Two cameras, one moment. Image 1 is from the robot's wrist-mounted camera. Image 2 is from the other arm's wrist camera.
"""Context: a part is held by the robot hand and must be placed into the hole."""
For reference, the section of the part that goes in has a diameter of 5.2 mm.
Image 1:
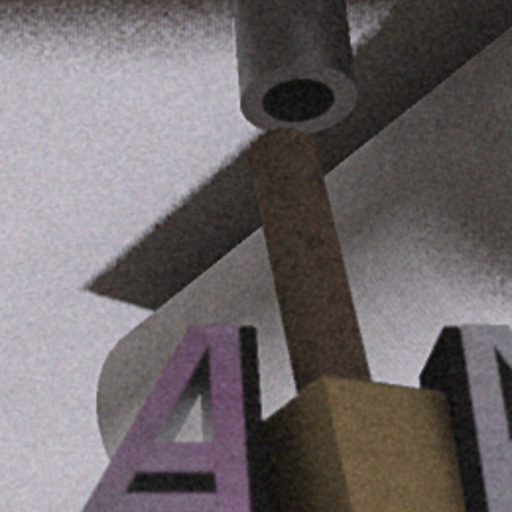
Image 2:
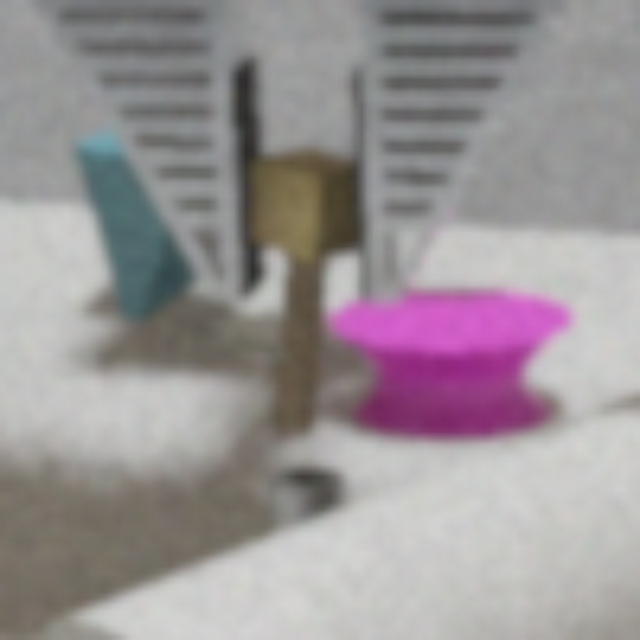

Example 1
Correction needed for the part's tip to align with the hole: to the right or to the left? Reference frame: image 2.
Right
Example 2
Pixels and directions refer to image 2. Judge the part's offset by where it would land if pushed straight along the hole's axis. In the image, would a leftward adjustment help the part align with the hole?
No
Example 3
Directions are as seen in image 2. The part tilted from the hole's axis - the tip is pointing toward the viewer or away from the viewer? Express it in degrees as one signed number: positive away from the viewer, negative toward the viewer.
+1.6
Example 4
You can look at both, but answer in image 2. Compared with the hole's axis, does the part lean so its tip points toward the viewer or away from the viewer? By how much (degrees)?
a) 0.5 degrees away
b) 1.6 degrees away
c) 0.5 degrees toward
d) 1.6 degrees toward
b
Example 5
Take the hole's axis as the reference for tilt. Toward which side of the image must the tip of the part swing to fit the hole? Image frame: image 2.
Right
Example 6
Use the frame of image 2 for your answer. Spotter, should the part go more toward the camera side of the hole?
Yes
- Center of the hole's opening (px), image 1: (298, 100)
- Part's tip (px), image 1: (279, 141)
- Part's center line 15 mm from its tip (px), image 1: (317, 312)
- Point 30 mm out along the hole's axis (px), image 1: (333, 453)
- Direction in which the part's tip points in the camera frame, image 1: [-0.11, -0.84, 0.54]
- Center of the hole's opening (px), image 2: (307, 477)
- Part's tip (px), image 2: (292, 434)
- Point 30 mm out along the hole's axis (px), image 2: (300, 229)
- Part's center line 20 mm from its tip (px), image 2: (305, 271)
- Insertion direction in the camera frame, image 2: [0.02, 0.92, 0.38]
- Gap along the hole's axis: 0.5 cm
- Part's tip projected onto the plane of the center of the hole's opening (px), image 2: (293, 472)
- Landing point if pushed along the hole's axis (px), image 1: (275, 90)
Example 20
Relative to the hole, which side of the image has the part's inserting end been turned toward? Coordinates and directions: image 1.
Left
